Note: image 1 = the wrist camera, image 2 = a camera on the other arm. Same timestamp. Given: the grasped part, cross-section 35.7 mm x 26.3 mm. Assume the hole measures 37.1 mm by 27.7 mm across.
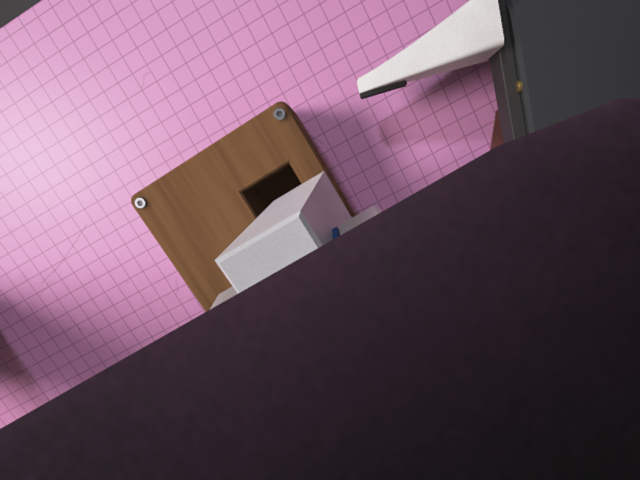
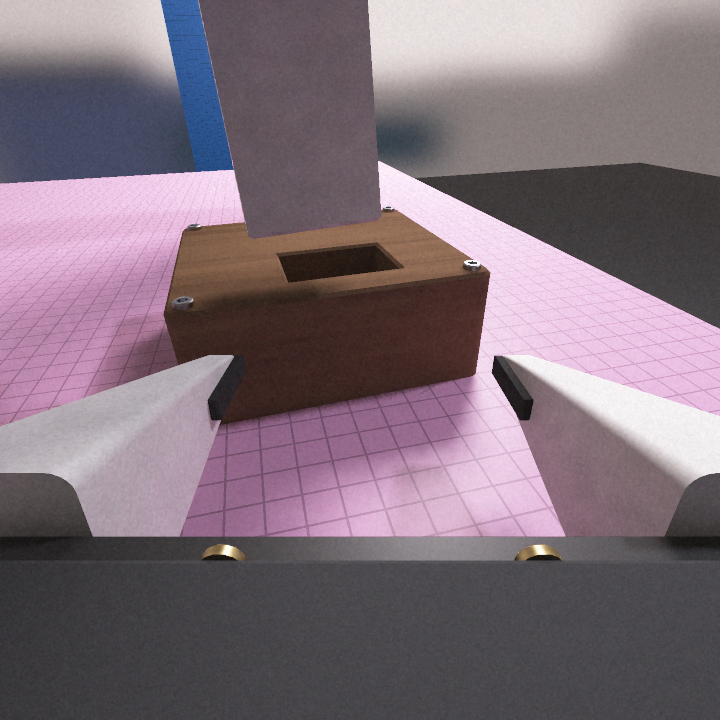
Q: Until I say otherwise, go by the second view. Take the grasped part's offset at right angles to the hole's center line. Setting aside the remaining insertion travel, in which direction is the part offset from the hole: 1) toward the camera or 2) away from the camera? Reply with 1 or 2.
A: 1
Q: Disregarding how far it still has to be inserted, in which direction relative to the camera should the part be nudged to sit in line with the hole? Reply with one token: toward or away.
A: away
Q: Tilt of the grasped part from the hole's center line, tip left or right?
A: right
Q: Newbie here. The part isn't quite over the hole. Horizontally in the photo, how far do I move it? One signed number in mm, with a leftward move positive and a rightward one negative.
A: -7.8 mm
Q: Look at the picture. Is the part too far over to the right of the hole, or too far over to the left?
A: left
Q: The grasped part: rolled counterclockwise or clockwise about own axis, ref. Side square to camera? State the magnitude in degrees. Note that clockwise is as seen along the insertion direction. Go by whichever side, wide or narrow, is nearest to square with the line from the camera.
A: 8 degrees counterclockwise
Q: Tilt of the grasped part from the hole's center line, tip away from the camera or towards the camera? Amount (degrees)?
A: 4 degrees towards
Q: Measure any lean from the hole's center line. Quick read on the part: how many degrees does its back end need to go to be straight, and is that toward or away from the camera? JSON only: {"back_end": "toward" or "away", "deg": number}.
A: {"back_end": "toward", "deg": 4}
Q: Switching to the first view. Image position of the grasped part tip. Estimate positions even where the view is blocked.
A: x=319, y=219
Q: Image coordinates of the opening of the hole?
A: x=284, y=210
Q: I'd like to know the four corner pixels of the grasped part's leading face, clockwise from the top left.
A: x=277, y=201, x=323, y=173, x=361, y=238, x=316, y=262
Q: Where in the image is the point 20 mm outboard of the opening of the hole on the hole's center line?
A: x=279, y=216
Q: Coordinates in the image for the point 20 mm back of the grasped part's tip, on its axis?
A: x=315, y=231
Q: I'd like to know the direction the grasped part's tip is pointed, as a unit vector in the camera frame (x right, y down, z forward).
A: [0.08, -0.30, 0.95]
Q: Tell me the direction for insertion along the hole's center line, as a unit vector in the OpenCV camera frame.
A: [0.03, -0.22, 0.98]
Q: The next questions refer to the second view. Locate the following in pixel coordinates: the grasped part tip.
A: x=309, y=222
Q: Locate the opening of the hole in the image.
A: x=336, y=260
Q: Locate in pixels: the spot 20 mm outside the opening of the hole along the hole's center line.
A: x=333, y=199
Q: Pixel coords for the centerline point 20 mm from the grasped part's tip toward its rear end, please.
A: x=298, y=145
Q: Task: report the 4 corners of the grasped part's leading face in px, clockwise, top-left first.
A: x=248, y=223, x=353, y=208, x=376, y=220, x=253, y=239
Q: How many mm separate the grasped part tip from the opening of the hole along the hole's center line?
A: 17.4 mm
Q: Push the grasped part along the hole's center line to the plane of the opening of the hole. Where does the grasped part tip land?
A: x=313, y=279
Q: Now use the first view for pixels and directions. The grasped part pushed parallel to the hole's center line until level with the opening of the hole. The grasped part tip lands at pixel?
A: x=321, y=214
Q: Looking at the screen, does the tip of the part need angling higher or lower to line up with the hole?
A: Lower
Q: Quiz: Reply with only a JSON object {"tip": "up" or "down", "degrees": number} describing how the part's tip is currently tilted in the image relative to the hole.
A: {"tip": "up", "degrees": 5}
